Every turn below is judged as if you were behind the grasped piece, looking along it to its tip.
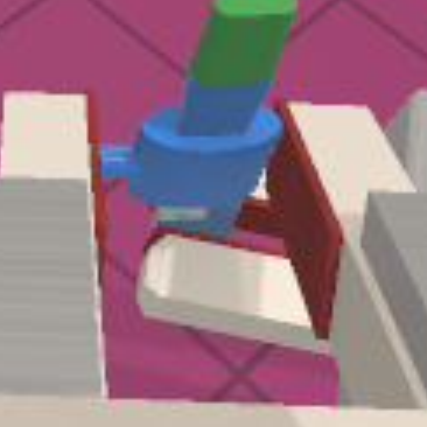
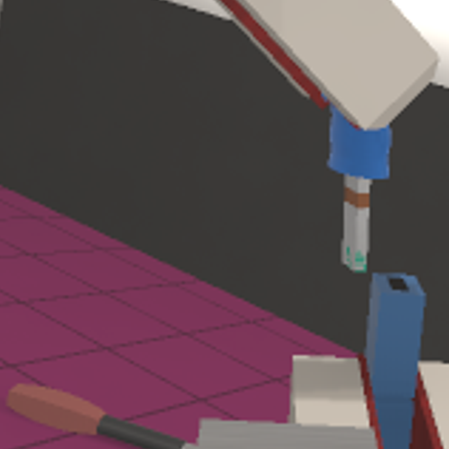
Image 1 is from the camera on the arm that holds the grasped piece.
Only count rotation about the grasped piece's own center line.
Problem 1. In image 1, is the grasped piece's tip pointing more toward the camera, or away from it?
Away
